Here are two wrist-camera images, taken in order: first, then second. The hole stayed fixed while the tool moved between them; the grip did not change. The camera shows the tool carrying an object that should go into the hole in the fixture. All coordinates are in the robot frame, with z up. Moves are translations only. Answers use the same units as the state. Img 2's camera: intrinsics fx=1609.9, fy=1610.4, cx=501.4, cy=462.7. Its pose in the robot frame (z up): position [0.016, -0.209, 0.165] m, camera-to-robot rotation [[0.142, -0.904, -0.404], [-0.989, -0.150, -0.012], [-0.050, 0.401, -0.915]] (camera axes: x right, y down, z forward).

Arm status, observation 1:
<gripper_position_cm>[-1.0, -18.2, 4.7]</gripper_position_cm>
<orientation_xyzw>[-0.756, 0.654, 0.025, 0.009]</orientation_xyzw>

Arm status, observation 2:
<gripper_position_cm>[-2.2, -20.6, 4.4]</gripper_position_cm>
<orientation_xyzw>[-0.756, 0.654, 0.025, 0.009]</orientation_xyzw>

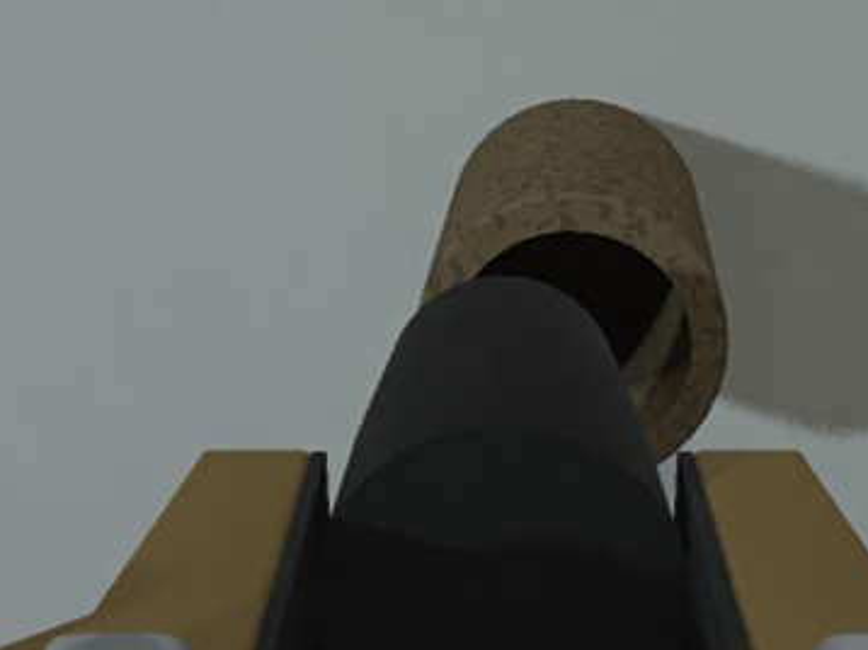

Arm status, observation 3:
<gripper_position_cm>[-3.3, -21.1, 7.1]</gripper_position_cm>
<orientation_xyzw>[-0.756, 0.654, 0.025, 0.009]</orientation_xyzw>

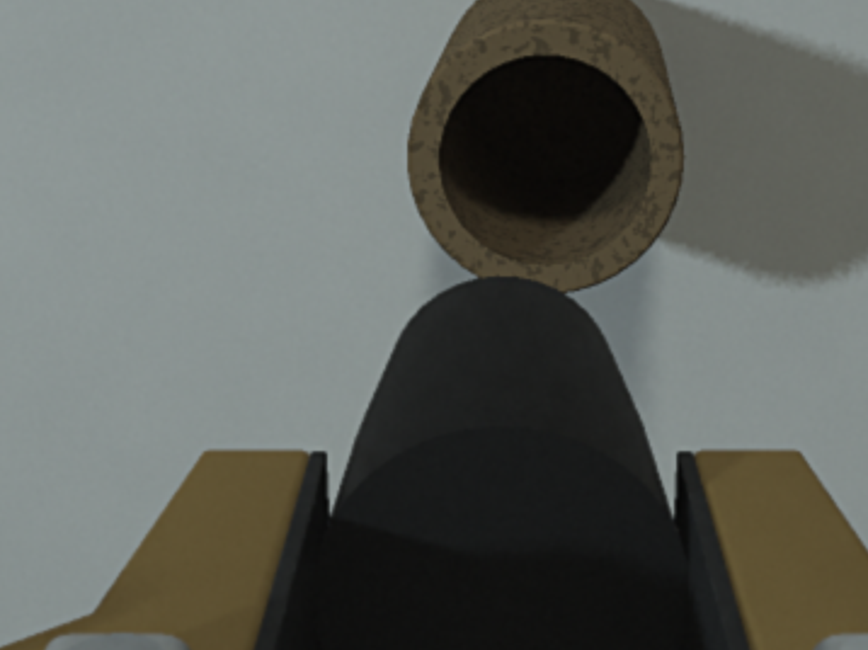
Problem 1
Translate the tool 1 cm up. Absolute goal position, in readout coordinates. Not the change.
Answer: [-3.3, -21.1, 8.1]
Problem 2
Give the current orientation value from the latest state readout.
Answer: [-0.756, 0.654, 0.025, 0.009]
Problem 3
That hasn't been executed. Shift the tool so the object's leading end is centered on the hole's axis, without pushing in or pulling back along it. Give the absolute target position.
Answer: [-2.5, -21.2, 7.1]
